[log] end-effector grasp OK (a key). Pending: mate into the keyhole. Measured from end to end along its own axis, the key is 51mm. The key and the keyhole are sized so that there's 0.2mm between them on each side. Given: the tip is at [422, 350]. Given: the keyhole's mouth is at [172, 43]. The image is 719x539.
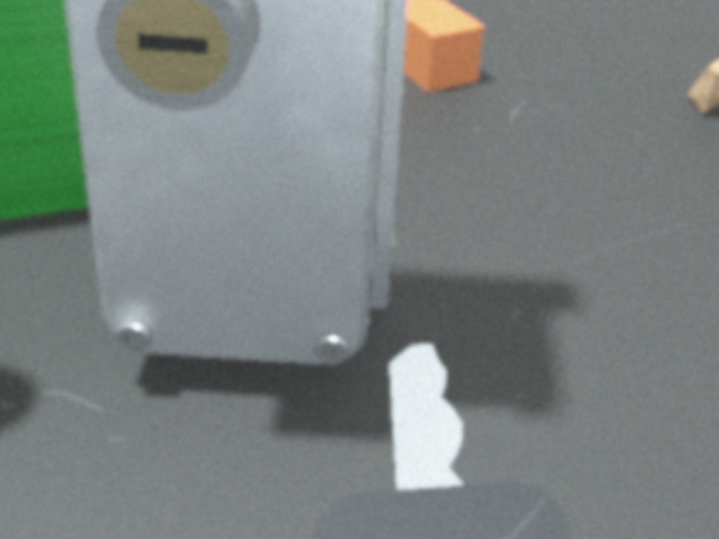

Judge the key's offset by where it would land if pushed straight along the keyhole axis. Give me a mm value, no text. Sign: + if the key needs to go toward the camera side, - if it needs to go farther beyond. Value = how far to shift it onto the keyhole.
26.7

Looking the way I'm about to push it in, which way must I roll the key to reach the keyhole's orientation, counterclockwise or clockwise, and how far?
Clockwise, 4.9°.

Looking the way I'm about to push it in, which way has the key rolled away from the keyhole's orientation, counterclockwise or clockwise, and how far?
Counterclockwise, 4.9°.

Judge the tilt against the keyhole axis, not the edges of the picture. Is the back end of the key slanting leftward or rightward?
It slants rightward.
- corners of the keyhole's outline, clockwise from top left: [137, 33], [207, 38], [208, 54], [138, 49]
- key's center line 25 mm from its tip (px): [437, 507]
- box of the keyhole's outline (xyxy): [137, 33, 208, 54]
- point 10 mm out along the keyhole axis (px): [152, 78]
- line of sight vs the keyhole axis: 28.6 deg
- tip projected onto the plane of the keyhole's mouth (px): [424, 271]
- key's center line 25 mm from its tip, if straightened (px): [416, 507]
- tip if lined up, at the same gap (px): [136, 105]
